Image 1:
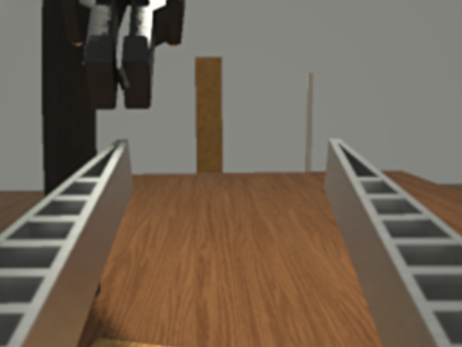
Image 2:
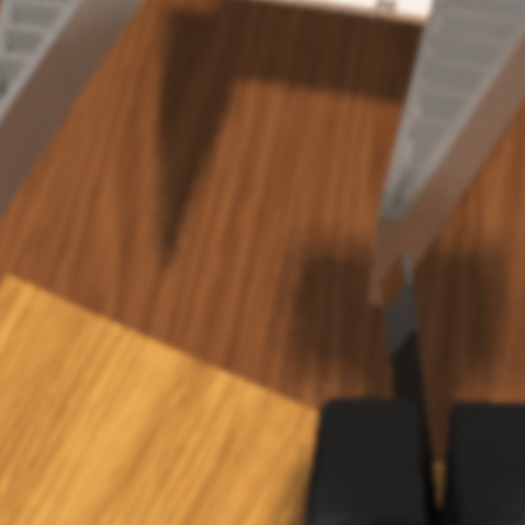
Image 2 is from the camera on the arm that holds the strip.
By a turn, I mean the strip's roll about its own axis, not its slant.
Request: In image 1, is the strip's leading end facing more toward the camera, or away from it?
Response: toward

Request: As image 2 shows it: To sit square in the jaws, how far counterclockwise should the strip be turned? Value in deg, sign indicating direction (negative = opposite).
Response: 18

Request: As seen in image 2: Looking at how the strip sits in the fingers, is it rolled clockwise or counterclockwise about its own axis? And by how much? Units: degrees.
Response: clockwise, 18 degrees
